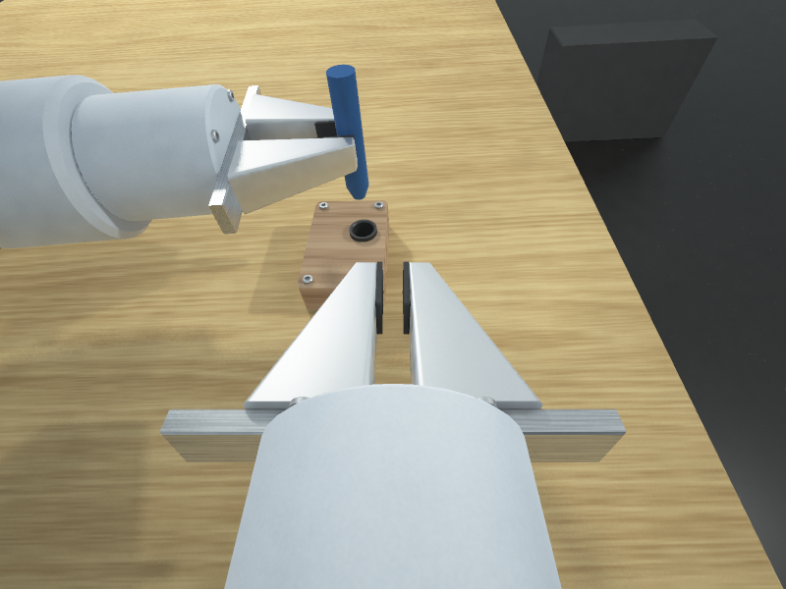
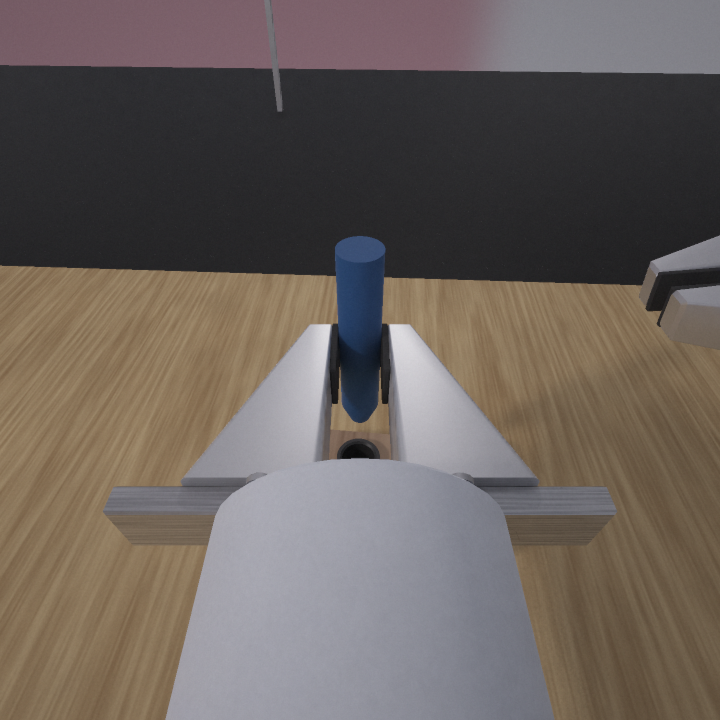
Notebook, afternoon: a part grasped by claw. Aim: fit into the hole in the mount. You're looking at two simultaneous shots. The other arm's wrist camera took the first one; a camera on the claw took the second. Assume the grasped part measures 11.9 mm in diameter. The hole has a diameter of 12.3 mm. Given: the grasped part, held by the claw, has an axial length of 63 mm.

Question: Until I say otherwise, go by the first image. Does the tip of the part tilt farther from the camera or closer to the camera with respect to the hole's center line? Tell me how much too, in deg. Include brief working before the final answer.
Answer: Tip at (359, 195)
50 mm back along its center line: (345, 103)
If it were straight, that would be at (346, 103)
The difference has a component of 0.0 px farther from the camera
At about 1.14 px/mm, that's 0.0 / 1.14 = 0.0 mm
Its tail end leans asin(0.0 / 50) = 0° that way
Final answer: 0 degrees

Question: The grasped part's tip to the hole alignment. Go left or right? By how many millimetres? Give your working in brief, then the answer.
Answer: Tip at (359, 195), hole at (362, 228)
Gap along the axis ≈ 24.3 mm
Pushed straight in, it lands at (363, 229)
Its miss has a component of 0.9 px right
Scale that way ≈ 1.72 px/mm
Offset = 0.9 / 1.72 = 0.5 mm
Final answer: Left, 0.5 mm

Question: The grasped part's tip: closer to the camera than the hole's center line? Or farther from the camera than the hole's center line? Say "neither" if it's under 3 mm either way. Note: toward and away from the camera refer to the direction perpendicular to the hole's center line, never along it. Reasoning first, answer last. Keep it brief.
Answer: The first image: tip at (359, 195), hole at (362, 228)
The second image: tip at (359, 414), hole at (358, 456)
Let g be the gap along the axis, d the offset away from the first image's camera, and s the offset to the right in the first image
s ≈ 0.5 mm
In the first image it looks 17.4 mm out along the axis: 0.73 g + 0.68 d = 17.4
In the second image it looks 0.6 mm across the axis (right is positive): -1.0 d - 0.07 s = 0.6
Solving: g = 24.4 mm, d = -0.6 mm
Final answer: neither

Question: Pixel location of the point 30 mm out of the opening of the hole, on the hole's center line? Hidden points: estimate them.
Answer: (356, 186)

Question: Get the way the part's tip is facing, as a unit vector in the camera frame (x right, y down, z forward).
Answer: [0.05, 0.61, 0.79]

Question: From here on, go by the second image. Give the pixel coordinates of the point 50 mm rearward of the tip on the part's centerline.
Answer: (360, 294)

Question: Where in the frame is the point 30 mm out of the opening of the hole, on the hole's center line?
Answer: (358, 405)

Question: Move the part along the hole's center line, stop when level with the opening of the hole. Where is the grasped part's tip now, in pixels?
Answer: (359, 455)
